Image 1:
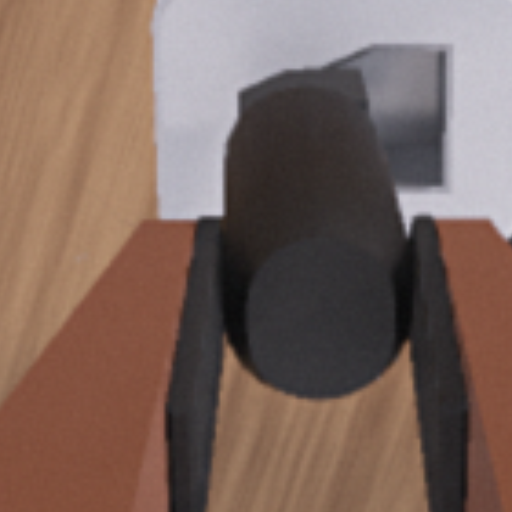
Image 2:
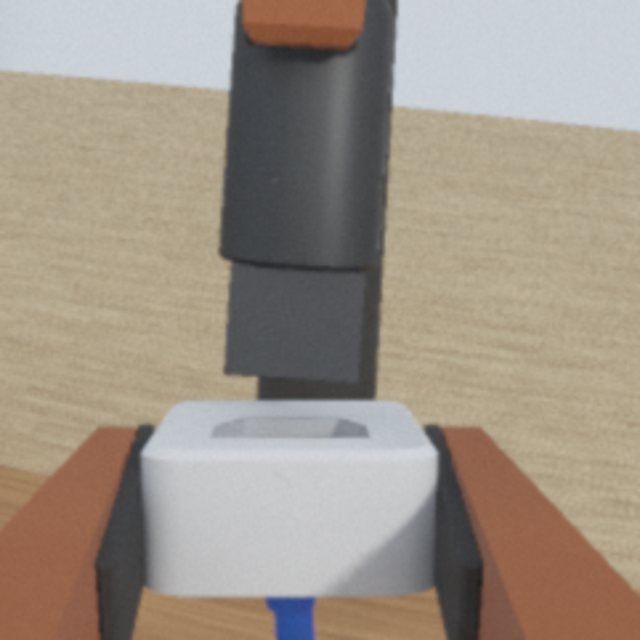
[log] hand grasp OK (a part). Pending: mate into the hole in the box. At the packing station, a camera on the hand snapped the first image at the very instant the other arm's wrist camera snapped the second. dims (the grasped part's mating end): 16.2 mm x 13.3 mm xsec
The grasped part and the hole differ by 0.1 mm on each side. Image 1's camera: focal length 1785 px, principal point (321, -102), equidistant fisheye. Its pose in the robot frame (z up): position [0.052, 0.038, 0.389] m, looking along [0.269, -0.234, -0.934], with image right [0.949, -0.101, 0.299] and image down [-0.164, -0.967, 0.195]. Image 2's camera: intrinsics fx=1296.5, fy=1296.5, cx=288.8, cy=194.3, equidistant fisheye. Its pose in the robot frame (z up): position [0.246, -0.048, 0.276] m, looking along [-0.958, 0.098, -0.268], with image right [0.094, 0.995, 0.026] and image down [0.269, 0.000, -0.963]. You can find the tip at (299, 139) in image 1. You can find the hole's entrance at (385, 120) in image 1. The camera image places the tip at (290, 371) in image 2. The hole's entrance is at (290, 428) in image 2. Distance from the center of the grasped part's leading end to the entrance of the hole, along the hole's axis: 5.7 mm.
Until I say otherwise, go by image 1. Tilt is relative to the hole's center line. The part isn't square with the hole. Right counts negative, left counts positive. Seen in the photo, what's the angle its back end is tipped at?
-3°
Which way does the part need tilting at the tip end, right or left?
Right
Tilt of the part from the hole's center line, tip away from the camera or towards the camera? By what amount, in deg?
Away, 4°
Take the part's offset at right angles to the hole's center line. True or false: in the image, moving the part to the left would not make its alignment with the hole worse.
False
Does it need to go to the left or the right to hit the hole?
right
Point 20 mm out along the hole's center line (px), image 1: (392, 188)
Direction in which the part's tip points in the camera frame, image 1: [-0.05, -0.17, 0.99]
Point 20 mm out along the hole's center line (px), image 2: (290, 259)
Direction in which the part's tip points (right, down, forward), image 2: [-0.07, 1.00, 0.02]
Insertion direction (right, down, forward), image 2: [0.00, 1.00, -0.03]
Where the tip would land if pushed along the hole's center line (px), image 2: (290, 416)
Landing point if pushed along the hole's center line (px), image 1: (299, 121)
